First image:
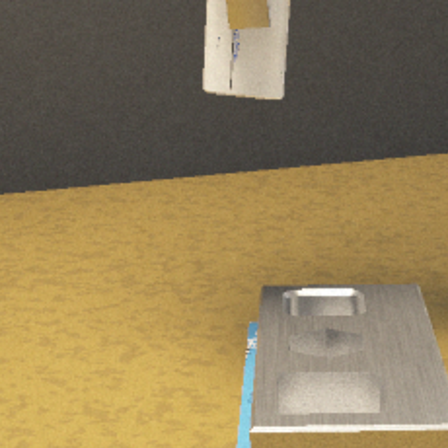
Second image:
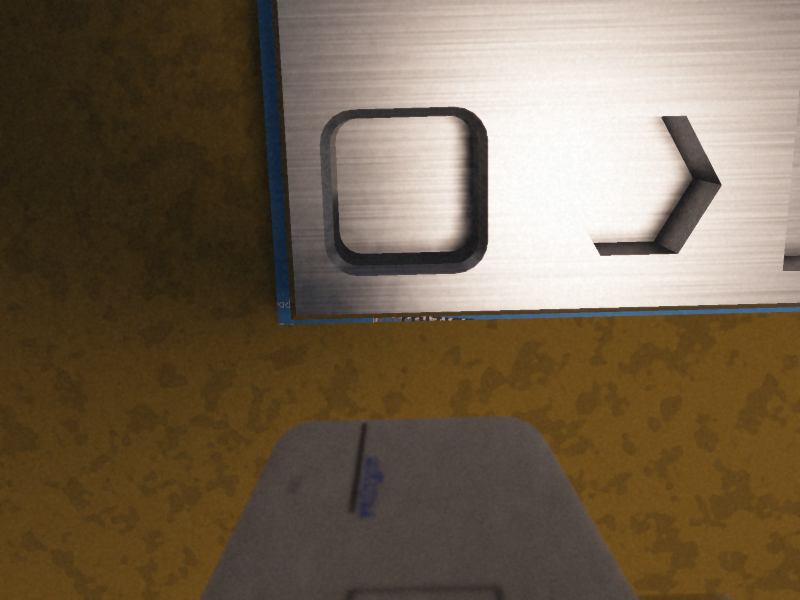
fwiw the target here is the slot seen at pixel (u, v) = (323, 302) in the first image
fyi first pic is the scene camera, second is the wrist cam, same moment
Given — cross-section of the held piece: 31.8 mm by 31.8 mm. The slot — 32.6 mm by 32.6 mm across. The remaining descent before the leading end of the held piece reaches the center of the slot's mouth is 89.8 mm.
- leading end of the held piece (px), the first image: [244, 90]
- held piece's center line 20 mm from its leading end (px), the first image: [247, 38]
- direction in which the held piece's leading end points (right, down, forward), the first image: [-0.10, 0.89, 0.45]
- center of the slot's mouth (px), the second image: [405, 193]
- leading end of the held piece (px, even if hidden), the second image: [412, 548]
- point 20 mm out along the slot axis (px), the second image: [405, 204]
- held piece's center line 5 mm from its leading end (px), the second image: [412, 569]
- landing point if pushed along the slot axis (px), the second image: [406, 333]
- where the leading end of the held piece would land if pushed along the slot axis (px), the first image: [251, 302]
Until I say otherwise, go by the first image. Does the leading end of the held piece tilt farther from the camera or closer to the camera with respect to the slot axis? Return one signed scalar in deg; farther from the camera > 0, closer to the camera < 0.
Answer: 0.4
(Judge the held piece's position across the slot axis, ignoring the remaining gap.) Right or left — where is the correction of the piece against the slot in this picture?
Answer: Right
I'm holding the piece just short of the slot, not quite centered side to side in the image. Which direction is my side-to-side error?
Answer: Leftward.
